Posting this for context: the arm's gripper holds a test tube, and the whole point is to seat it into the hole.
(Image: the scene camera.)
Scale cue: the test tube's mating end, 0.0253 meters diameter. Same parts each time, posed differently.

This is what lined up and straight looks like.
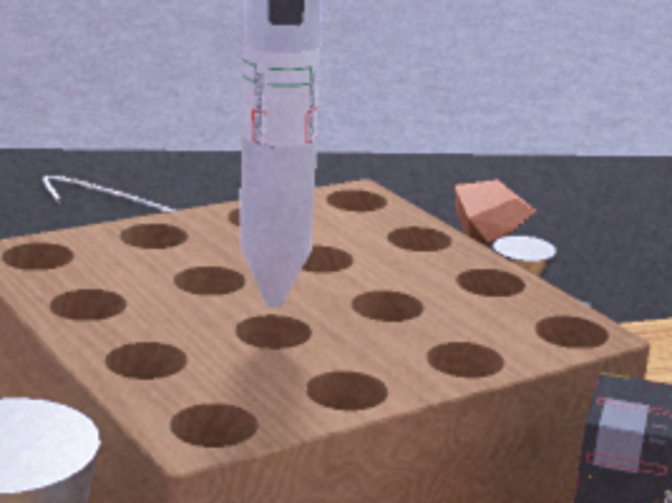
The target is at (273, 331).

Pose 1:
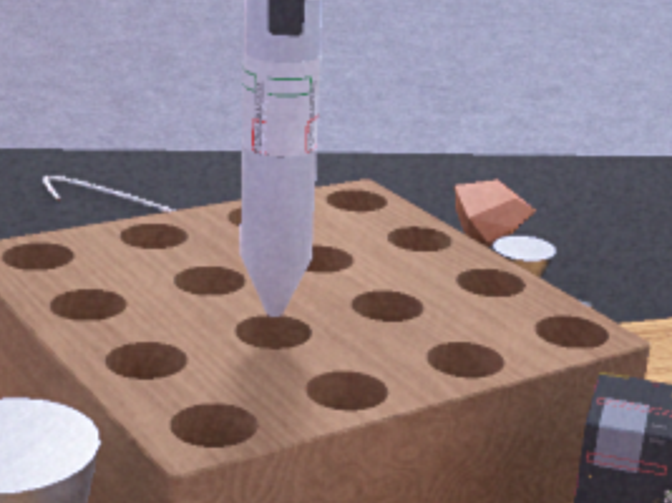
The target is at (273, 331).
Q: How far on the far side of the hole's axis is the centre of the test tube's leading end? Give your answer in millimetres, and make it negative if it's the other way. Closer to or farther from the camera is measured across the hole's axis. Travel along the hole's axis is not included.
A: 0.0

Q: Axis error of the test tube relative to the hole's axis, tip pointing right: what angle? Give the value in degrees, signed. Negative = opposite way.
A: 0

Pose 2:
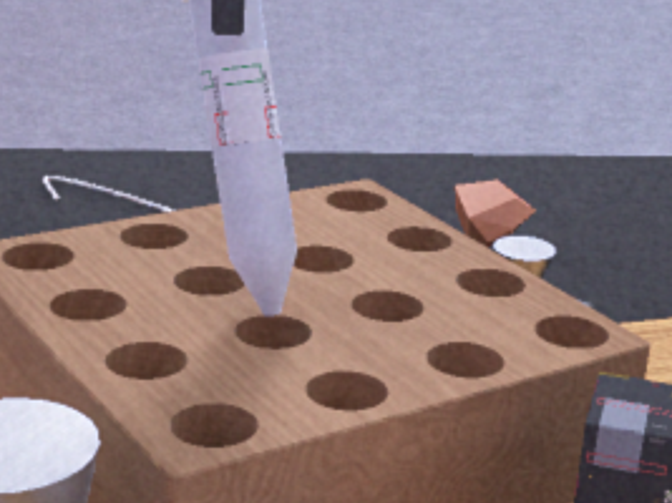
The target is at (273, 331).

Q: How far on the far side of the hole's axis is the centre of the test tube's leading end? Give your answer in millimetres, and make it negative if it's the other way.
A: 12.2

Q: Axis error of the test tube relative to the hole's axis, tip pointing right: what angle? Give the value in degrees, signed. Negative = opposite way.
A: 10

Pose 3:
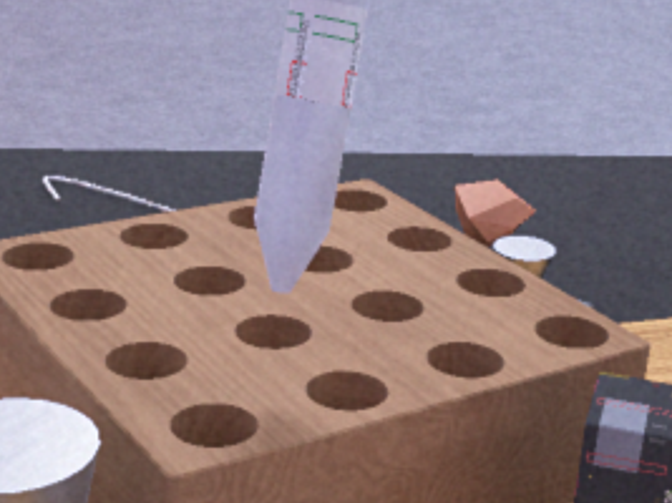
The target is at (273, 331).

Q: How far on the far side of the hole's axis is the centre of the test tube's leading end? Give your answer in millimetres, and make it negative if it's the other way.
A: -30.9

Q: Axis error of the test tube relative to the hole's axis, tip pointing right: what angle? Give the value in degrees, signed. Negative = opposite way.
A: -8

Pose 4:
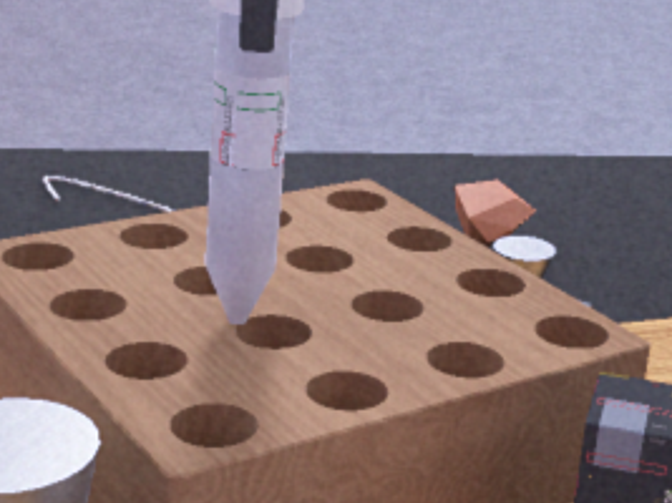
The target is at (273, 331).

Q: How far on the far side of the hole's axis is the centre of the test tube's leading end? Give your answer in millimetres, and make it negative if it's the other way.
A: 7.1

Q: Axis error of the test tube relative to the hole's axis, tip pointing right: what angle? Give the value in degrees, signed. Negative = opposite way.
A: -2

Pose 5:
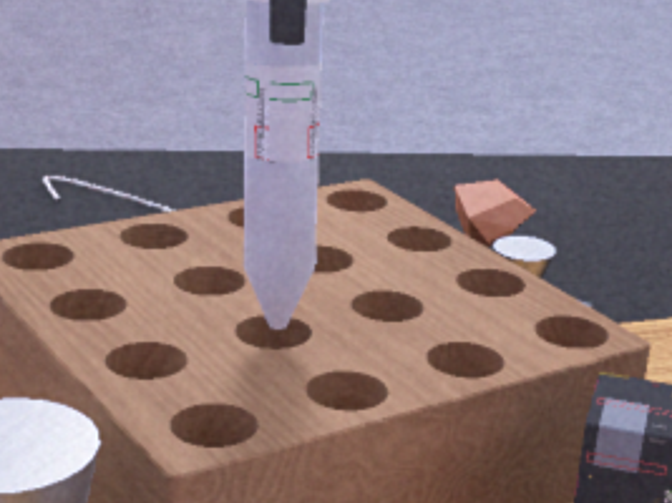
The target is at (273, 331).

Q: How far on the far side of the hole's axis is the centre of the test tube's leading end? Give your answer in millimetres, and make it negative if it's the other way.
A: -5.1

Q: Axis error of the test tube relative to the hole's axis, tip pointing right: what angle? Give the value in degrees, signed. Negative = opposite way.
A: 1

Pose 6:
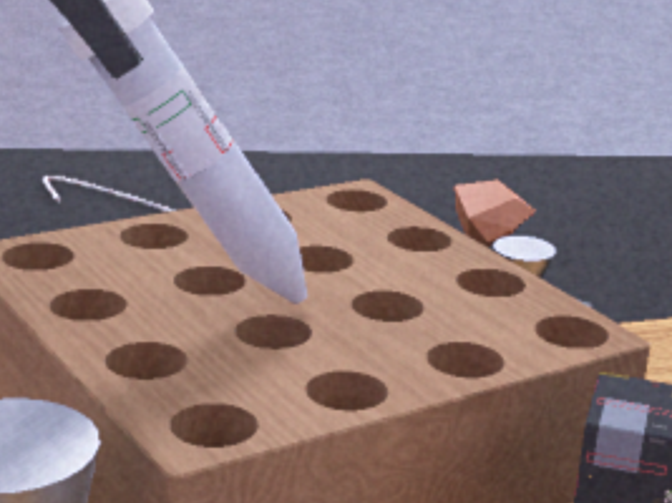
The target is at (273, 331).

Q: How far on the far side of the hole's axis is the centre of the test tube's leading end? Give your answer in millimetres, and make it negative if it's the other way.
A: 17.6

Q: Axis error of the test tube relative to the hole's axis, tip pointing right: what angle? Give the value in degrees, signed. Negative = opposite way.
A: 35

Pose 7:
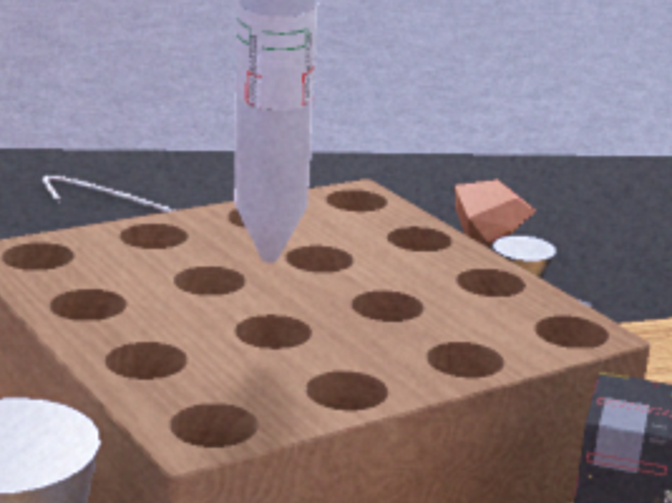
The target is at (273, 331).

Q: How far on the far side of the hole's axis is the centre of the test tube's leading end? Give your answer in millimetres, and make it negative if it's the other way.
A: -0.1

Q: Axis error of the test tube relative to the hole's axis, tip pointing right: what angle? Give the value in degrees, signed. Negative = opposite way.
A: 0
